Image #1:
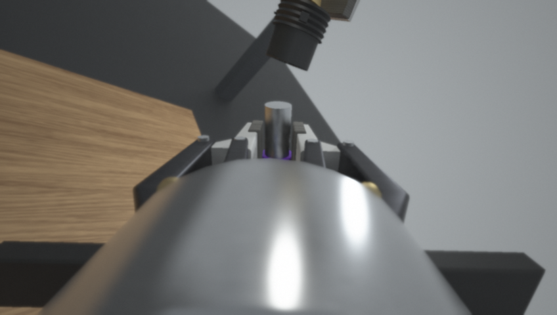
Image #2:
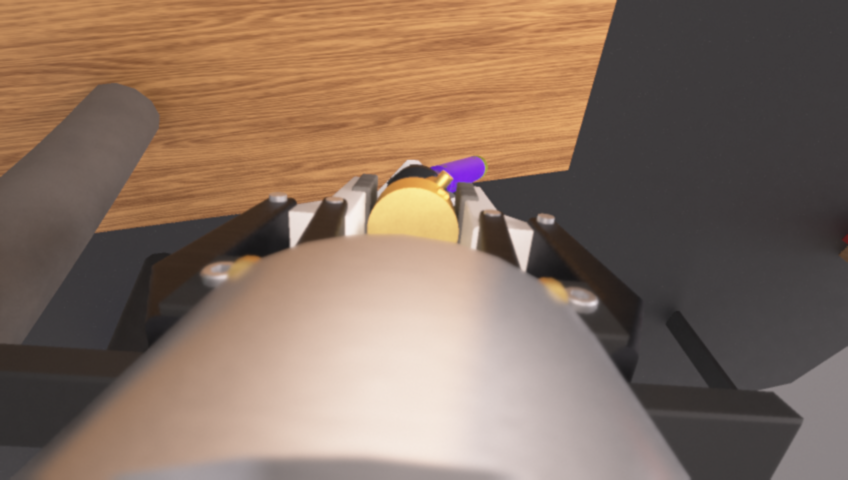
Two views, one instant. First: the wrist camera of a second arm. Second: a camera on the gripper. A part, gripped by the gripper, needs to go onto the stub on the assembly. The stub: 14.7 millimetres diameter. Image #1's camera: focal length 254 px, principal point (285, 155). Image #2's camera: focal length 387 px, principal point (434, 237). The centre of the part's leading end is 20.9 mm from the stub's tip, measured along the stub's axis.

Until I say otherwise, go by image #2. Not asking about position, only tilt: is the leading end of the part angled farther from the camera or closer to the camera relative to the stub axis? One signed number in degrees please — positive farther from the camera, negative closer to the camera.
16
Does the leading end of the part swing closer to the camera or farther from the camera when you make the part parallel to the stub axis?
closer
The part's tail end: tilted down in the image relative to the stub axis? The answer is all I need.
yes
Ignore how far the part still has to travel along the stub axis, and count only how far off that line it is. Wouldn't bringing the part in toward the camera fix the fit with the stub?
No
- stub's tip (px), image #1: (278, 104)
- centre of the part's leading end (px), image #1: (286, 63)
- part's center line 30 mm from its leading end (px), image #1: (307, 3)
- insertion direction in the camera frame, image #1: [-0.04, 0.89, 0.45]
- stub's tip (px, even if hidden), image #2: (418, 189)
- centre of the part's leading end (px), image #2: (417, 190)
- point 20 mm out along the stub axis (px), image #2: (403, 194)
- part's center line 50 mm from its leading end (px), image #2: (413, 225)
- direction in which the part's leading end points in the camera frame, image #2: [-0.01, -0.36, 0.93]
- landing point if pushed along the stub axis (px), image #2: (432, 184)
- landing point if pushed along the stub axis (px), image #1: (285, 101)
